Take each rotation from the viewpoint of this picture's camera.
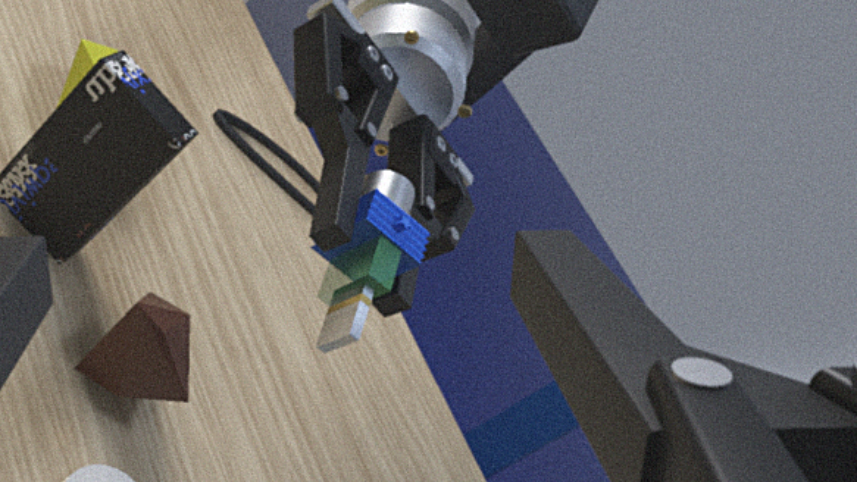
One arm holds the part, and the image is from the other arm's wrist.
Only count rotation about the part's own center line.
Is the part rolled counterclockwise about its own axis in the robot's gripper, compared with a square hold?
Yes
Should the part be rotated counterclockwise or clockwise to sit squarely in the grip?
Clockwise
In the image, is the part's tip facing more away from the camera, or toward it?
Toward
